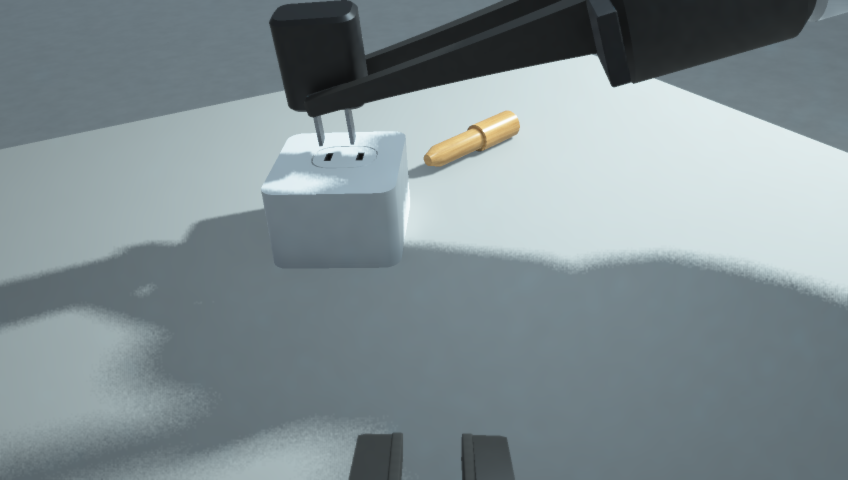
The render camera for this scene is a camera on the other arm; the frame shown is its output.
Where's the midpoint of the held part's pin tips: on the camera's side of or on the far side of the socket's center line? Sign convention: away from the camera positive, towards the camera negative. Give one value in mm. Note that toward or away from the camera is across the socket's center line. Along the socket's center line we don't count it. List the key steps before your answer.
Tip at (337, 142), socket at (344, 156)
Gap along the axis ≈ 4.1 mm
Pushed straight in, it lands at (338, 151)
Its miss has a component of 6.0 px away from the camera
Scale that way ≈ 1.01 px/mm
Offset = 6.0 / 1.01 = 5.9 mm
Answer: 5.9
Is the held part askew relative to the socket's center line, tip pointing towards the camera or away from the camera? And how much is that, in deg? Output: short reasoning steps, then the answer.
If it were straight, the held part would be seen about 67° from end-on
It's seen about 59° from end-on
Its back end leans 67 - 59 = 8° towards the camera, so its tip points away from the camera
Answer: away, 8°
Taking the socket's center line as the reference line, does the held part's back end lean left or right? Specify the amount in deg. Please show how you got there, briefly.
Tip at (337, 142)
50 mm back along its center line: (315, 23)
If it were straight, that would be at (323, 16)
The difference has a component of 8.3 px left
At about 2.76 px/mm, that's 8.3 / 2.76 = 3.0 mm
Its back end leans asin(3.0 / 50) = 3° that way, so its tip points right
Answer: left, 3°
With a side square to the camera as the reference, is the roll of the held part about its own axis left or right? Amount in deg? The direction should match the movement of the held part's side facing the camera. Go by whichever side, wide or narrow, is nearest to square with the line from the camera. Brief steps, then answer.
Across its tip, its midline runs from (320, 142) to (355, 141)
Square to the camera, that would run from (320, 145) to (355, 138)
So it's rolled about 14° left
Answer: left, 14°
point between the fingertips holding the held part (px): (314, 93)
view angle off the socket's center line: 66°
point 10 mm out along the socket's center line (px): (341, 133)
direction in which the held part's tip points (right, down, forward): [0.09, 0.77, 0.63]
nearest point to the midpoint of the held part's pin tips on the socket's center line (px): (343, 147)
